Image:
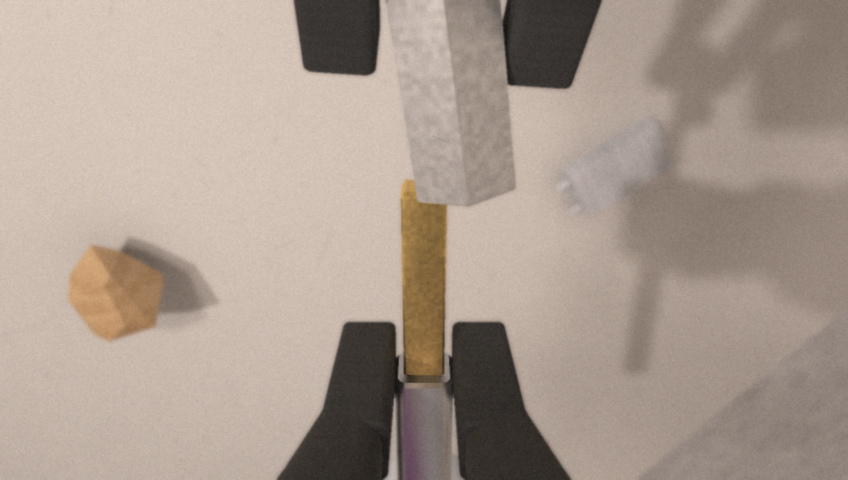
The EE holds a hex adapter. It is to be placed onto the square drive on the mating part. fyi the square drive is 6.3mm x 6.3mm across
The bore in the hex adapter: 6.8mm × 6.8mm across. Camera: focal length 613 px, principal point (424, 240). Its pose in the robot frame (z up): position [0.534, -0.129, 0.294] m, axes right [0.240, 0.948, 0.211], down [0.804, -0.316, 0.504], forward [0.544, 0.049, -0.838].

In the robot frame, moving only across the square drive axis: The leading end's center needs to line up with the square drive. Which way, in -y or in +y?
-y
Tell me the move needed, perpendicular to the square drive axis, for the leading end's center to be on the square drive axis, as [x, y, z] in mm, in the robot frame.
[-0.9, -4.6, -4.2]
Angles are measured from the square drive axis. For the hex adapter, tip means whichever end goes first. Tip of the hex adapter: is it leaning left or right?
Right.
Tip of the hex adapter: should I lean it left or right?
Left.
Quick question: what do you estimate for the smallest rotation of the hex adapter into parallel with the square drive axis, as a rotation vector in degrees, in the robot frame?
[1, 1, -8]
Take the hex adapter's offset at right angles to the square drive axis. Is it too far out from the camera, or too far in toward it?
Too far in toward the camera, 3.0 mm.
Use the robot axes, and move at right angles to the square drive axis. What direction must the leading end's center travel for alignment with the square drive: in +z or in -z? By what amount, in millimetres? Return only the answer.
-z, 4.2 mm
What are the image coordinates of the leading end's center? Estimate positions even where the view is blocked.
(465, 186)
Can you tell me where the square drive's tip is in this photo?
(423, 185)
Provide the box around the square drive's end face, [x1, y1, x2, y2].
[404, 179, 443, 192]
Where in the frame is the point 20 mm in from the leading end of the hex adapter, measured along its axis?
(446, 31)
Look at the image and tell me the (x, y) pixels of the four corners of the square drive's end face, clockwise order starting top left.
(405, 179), (442, 179), (443, 192), (404, 192)
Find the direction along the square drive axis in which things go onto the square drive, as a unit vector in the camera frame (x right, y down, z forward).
[0.00, 0.90, 0.43]
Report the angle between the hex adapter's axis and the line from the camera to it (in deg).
69°
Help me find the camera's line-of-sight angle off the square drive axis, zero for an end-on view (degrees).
70°
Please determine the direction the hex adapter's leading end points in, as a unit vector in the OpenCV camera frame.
[0.14, 0.89, 0.43]
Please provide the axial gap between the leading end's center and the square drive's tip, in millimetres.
1.0 mm
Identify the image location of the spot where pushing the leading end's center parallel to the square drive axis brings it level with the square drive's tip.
(464, 193)
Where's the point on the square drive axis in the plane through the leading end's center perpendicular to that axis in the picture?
(423, 178)
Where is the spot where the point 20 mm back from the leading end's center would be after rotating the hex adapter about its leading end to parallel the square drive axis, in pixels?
(469, 29)
